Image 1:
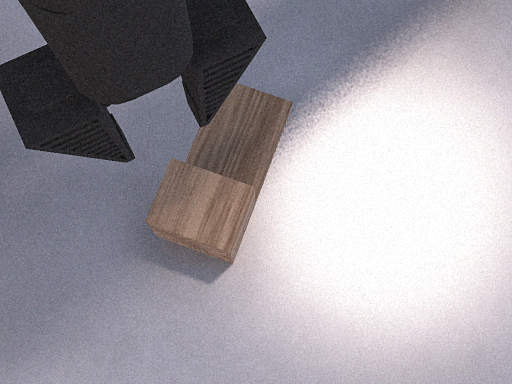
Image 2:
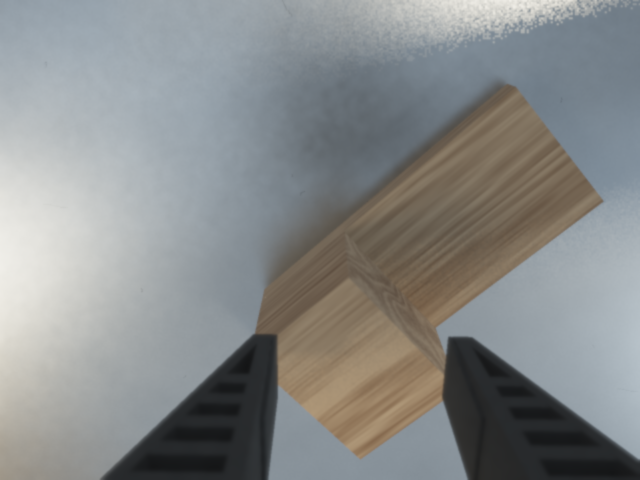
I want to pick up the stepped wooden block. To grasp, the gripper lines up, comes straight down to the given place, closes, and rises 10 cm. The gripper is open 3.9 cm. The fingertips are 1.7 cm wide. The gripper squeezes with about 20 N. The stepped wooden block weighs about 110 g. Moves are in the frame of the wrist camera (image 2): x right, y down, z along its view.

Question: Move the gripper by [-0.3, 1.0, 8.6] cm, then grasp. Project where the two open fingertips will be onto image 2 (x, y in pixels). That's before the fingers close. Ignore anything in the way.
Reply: [285, 342] and [387, 343]

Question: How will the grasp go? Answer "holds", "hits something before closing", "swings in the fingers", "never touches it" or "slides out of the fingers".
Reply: hits something before closing
